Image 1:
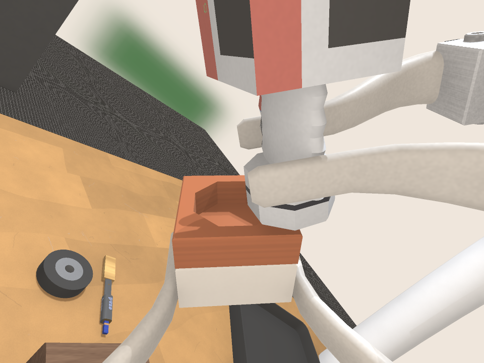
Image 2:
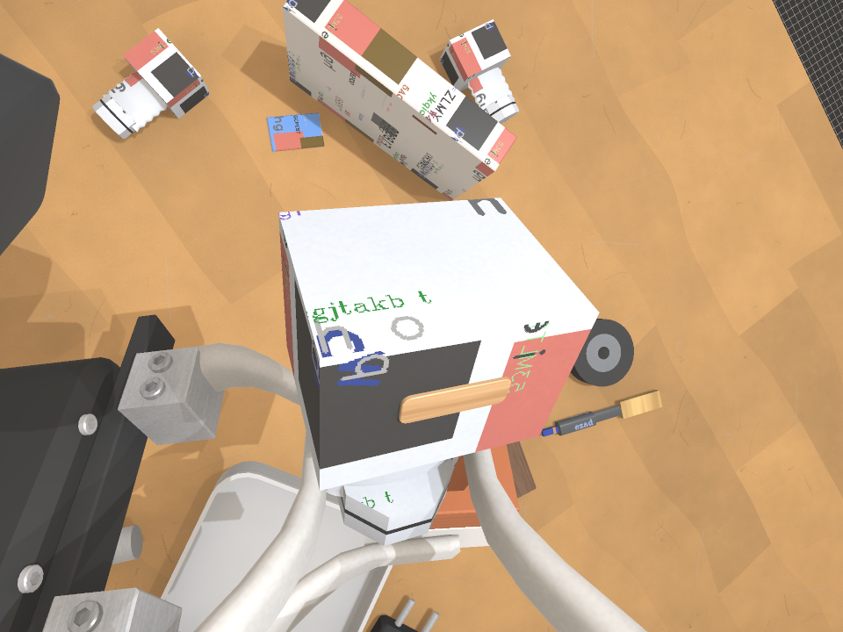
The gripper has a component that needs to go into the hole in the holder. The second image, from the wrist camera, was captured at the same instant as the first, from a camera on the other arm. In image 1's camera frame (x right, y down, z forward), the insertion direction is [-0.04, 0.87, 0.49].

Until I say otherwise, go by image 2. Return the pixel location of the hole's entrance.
(435, 440)

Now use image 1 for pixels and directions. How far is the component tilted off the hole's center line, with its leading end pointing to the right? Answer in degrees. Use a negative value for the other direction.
8

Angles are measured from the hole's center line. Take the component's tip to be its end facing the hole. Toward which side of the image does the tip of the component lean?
Right

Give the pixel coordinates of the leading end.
(290, 206)

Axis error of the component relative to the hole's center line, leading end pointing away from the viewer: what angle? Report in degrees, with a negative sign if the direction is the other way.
-2

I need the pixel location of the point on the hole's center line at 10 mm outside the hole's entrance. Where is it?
(235, 168)

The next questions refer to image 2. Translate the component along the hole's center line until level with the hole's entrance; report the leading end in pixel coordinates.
(388, 503)

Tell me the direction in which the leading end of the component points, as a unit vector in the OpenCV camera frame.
[-0.13, 0.74, 0.66]

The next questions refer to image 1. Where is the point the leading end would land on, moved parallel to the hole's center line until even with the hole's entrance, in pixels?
(288, 223)

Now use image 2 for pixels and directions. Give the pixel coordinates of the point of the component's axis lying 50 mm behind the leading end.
(426, 279)

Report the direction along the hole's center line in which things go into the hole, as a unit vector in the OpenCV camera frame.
[-0.08, 0.64, 0.76]

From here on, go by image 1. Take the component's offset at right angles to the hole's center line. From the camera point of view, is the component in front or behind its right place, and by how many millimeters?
In front, 8 mm

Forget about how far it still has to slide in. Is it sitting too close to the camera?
Yes

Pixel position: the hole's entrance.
(234, 201)

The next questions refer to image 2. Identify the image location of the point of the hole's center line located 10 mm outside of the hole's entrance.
(441, 417)

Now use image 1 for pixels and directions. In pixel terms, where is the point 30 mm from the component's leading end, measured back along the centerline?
(286, 72)

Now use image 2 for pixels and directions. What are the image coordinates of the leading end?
(389, 493)

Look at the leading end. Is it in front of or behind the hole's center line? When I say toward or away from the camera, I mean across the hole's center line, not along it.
In front

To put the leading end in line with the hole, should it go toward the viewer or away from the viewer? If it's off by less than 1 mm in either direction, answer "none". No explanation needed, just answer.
Away
